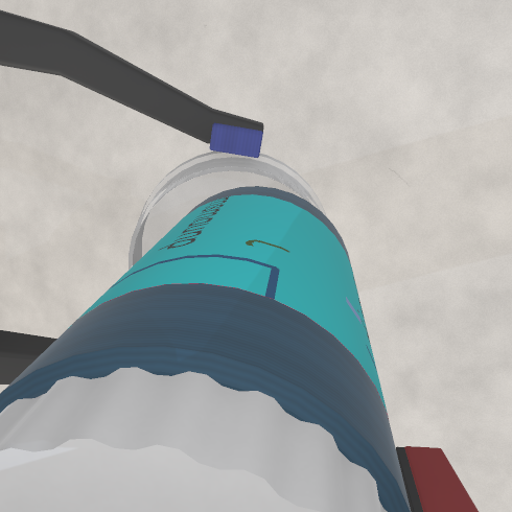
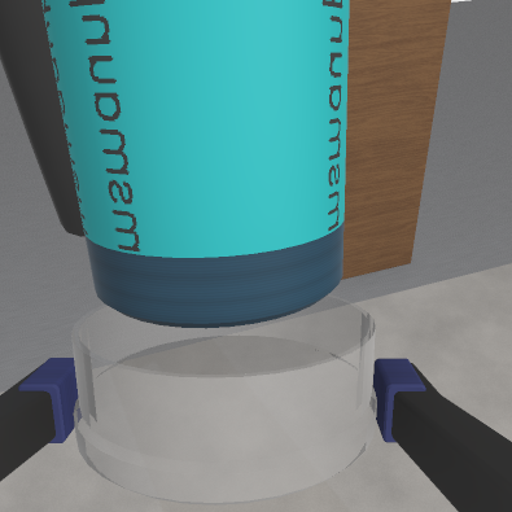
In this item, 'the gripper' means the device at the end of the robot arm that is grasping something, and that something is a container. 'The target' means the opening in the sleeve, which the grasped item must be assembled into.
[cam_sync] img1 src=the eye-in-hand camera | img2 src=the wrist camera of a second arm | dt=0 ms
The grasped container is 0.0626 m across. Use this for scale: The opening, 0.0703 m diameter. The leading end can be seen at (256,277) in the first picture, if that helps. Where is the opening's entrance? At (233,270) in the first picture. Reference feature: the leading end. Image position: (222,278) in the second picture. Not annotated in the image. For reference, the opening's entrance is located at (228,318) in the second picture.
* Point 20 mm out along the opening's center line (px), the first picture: (232,294)
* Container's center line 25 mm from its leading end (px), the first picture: (248,307)
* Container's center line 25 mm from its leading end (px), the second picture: (214,181)
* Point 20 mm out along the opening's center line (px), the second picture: (226,239)
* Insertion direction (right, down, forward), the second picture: [-0.01, 0.96, 0.29]
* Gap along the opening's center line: 9 mm
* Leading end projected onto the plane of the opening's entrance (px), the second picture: (223,309)
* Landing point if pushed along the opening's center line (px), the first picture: (256,267)
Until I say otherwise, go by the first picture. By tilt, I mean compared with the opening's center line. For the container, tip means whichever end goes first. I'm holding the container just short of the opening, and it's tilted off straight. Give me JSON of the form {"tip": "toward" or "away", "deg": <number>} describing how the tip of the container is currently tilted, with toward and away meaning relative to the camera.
{"tip": "away", "deg": 3}
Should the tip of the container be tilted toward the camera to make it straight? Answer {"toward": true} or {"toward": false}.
{"toward": true}
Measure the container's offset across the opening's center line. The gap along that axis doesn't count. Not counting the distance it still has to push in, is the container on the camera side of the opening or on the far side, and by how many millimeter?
On the camera side, 1 mm.
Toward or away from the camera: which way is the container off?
Toward the camera
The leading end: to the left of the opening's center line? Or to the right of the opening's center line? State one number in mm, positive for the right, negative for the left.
8
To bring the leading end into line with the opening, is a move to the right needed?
No
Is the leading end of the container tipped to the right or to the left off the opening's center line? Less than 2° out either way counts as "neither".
Right
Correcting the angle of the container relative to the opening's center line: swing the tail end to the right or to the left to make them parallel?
Right
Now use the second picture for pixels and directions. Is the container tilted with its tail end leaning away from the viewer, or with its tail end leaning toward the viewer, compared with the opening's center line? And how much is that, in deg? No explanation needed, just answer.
8° toward
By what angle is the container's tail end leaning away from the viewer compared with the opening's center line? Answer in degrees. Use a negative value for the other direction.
-8
